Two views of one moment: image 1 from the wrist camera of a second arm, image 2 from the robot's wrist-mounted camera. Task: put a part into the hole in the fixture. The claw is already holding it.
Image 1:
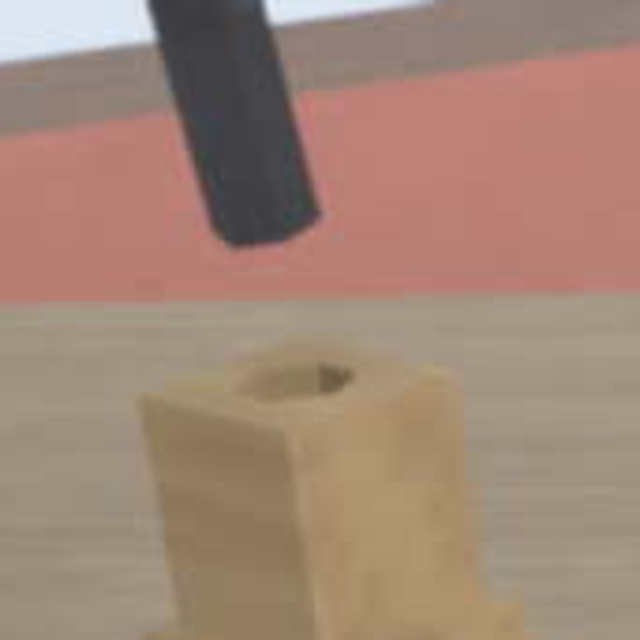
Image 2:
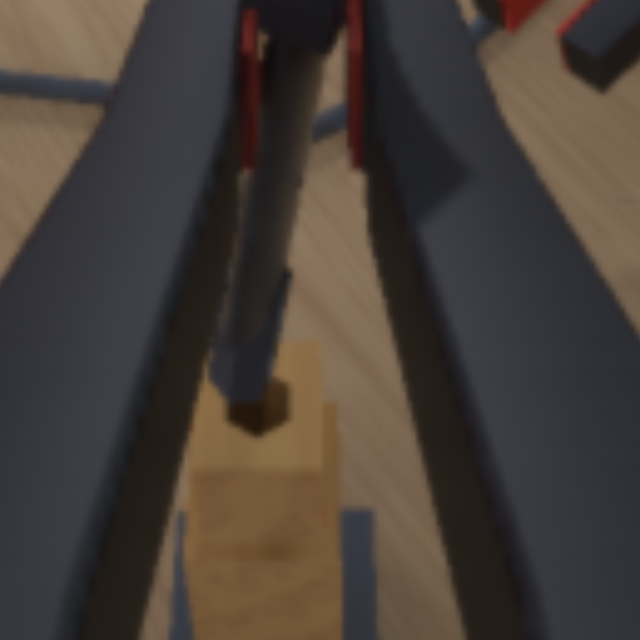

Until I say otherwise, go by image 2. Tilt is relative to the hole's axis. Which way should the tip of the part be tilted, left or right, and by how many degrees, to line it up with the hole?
Right, 8.3 degrees

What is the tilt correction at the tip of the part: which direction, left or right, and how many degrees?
Right, 8.3°

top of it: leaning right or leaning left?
right

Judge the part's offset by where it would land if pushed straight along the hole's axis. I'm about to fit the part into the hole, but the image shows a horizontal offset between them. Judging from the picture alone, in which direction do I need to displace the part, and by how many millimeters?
Right, 2 mm.

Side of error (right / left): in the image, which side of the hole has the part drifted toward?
Left

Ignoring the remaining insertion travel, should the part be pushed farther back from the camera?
Yes.

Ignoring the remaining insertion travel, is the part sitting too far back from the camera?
No.

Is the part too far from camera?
No

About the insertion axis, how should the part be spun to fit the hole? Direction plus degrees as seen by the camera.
CCW 20.1°

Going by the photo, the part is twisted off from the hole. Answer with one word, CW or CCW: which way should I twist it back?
CCW

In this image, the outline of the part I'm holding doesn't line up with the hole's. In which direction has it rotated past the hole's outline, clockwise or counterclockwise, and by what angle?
Clockwise, 20.1°.
